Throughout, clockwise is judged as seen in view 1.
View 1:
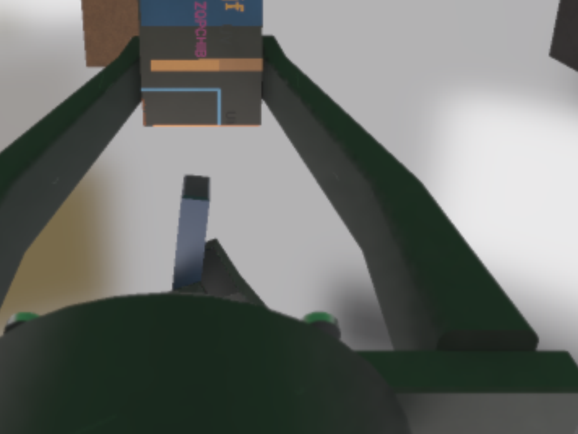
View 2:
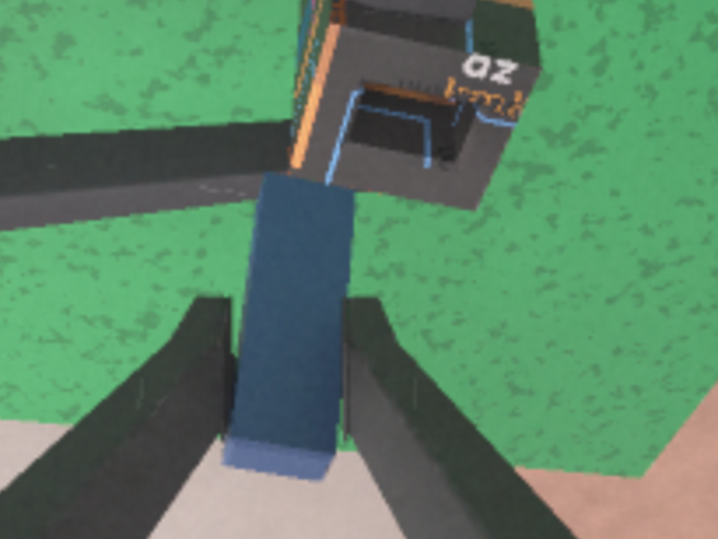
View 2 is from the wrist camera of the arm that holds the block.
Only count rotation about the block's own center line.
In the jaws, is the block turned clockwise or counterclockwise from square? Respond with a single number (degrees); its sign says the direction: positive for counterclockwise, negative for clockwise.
13

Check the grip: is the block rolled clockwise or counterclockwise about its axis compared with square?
Counterclockwise
